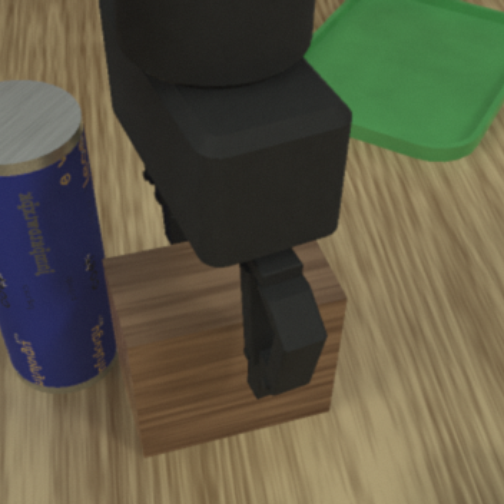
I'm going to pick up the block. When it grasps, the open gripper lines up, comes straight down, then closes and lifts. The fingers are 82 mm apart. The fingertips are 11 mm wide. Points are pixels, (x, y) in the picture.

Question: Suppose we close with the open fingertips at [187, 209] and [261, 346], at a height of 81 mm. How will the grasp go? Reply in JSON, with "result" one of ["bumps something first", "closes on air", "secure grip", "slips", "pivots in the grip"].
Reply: {"result": "closes on air"}
